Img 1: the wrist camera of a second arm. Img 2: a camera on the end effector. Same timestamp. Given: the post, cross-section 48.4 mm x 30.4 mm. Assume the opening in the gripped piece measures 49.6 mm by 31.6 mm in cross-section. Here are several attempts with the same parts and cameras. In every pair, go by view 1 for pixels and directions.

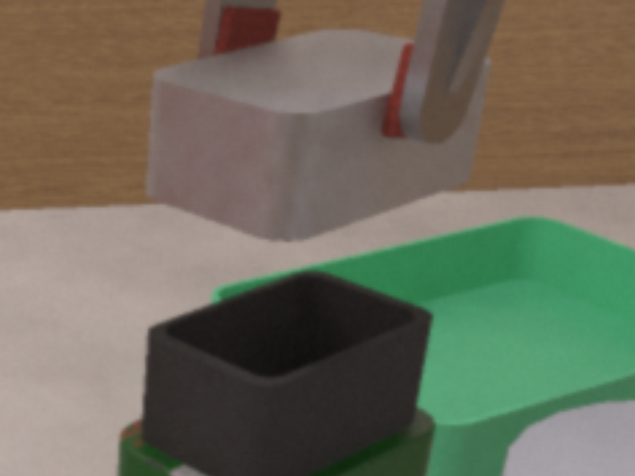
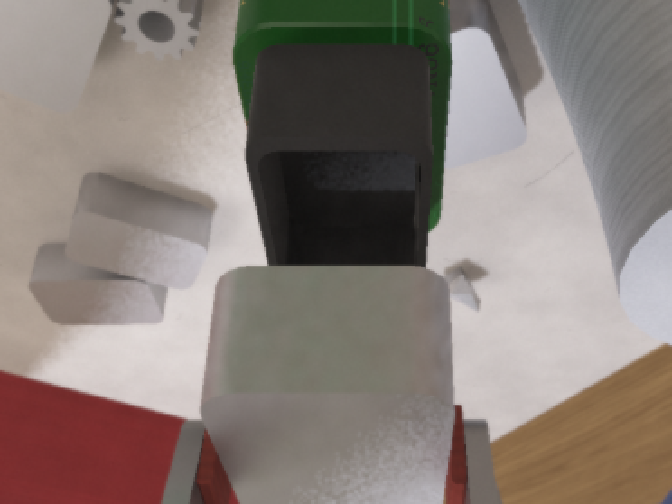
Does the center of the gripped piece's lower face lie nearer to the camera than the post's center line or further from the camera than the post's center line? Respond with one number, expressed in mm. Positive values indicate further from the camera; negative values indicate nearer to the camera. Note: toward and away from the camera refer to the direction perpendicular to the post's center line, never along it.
0.0

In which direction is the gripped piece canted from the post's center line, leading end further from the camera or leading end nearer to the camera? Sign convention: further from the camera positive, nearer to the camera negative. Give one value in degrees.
0

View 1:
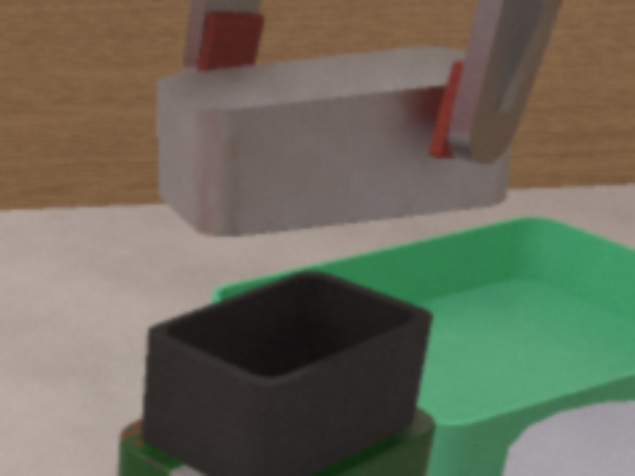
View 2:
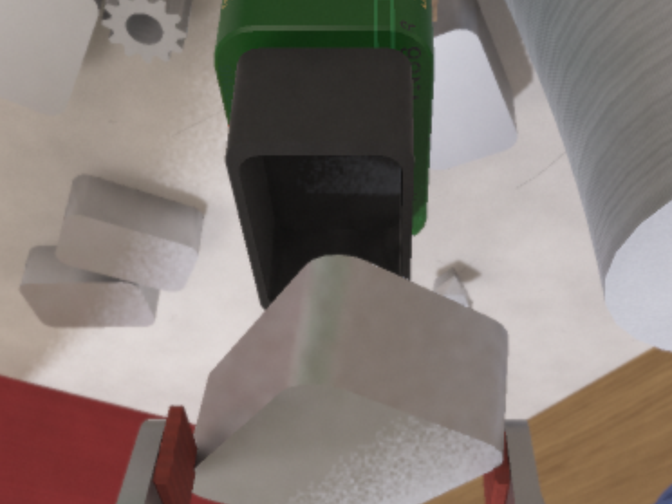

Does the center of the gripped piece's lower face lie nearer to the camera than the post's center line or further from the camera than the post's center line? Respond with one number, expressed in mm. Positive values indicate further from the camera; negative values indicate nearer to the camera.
-2.4

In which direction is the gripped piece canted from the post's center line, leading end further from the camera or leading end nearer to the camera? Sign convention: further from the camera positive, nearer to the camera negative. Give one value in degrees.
-4
